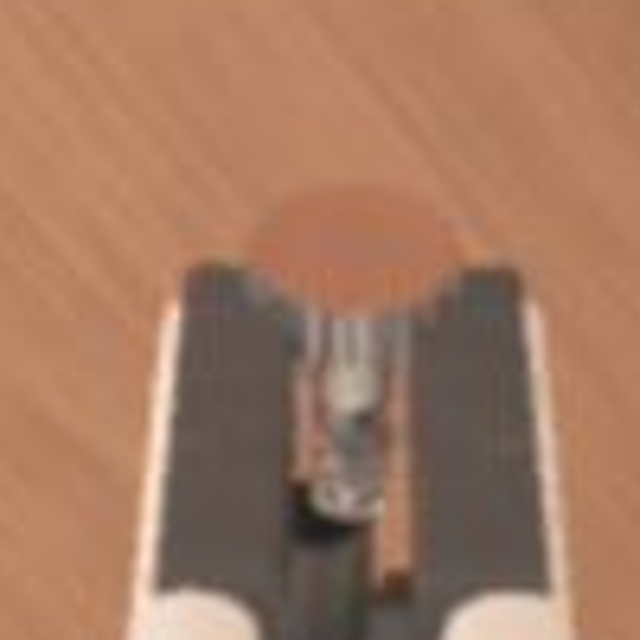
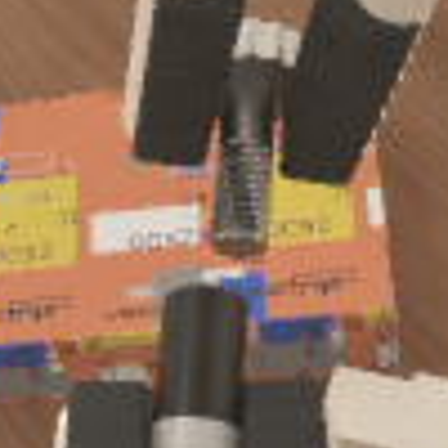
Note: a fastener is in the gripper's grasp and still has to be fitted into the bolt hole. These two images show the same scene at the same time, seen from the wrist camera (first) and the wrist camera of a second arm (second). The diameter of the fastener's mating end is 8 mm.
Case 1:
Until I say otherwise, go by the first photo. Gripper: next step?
Shift the fastener 0.003 m to the left and 0.003 m away from the viewer. Then slide it straight in.
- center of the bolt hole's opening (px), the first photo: (318, 512)
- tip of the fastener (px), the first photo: (352, 489)
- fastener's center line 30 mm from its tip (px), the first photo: (353, 250)
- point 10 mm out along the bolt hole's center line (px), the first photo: (317, 442)
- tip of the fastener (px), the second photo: (238, 247)
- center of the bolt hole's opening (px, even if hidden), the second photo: (206, 301)
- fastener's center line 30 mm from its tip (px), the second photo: (251, 59)
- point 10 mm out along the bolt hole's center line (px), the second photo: (211, 234)
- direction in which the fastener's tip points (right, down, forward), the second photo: [-0.06, 0.94, -0.34]
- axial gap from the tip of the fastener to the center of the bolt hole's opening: 0.007 m
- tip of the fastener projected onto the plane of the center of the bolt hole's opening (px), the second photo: (235, 294)
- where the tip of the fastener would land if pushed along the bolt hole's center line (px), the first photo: (351, 537)
